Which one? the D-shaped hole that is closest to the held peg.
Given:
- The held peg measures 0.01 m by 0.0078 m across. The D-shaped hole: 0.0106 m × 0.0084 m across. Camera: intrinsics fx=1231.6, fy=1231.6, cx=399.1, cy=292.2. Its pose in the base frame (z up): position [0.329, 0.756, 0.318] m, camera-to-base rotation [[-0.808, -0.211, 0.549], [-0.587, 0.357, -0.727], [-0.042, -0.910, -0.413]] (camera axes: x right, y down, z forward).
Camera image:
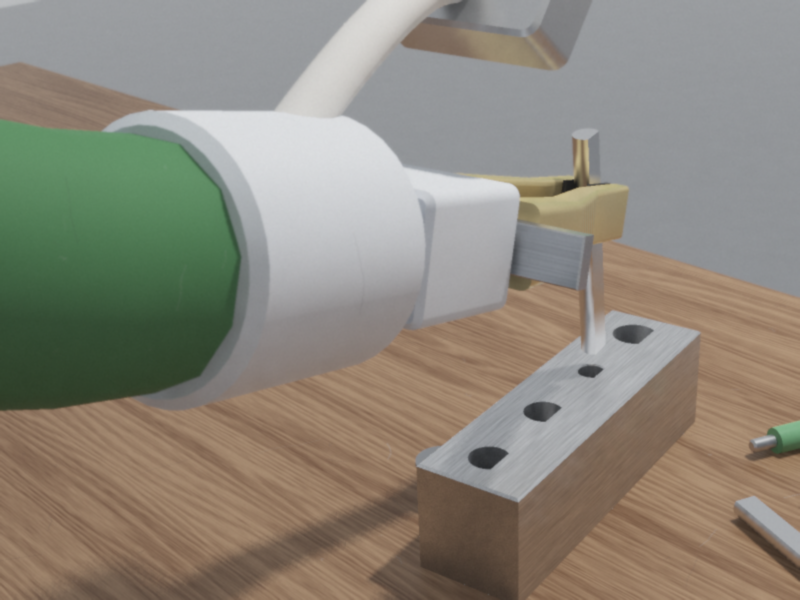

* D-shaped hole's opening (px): [591, 370]
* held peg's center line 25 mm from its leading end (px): [592, 291]
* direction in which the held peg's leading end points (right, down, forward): [0.11, 0.86, 0.49]
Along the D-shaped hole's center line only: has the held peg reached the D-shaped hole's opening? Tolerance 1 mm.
no
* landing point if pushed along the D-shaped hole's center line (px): [593, 368]
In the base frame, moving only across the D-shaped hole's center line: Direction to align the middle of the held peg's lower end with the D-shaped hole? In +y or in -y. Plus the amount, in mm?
1.9 mm +y
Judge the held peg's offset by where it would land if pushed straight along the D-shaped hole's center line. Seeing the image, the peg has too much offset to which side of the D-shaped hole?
The right
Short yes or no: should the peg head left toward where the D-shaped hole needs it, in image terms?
Yes
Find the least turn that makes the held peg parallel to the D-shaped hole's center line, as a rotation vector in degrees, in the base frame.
[6, 0, 0]
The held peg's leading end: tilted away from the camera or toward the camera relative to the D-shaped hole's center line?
away
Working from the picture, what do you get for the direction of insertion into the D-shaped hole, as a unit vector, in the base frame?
[0.00, 0.00, -1.00]
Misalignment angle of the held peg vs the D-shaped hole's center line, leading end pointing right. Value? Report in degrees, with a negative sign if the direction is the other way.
3.0
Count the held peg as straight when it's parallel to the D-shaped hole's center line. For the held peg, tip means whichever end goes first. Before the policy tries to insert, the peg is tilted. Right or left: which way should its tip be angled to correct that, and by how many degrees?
Left, 3.0 degrees
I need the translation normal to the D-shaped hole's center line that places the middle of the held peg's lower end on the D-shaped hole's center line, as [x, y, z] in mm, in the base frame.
[-0.2, 1.9, 0.0]
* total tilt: 6.4°
